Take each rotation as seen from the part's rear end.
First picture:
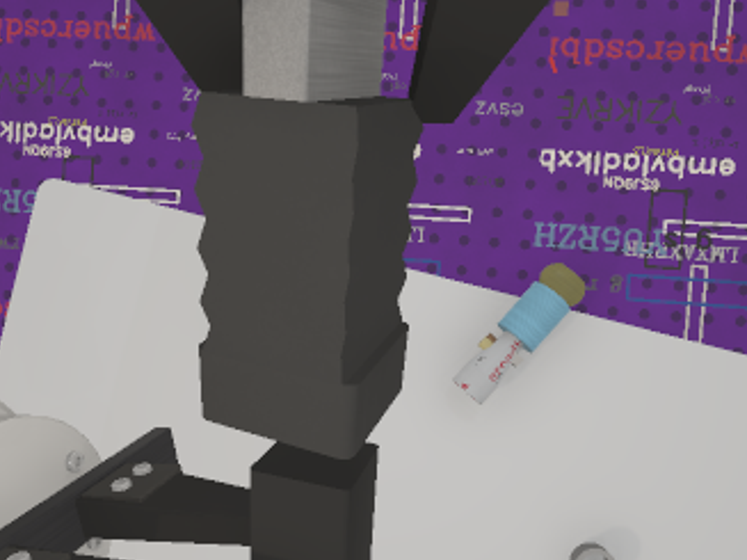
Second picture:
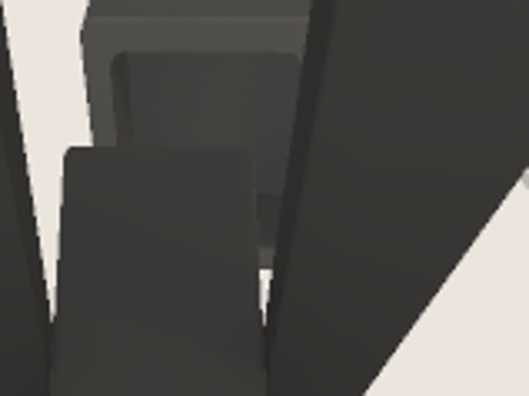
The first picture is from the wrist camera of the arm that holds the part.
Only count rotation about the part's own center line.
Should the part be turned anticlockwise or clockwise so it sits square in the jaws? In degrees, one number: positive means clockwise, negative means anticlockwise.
-23
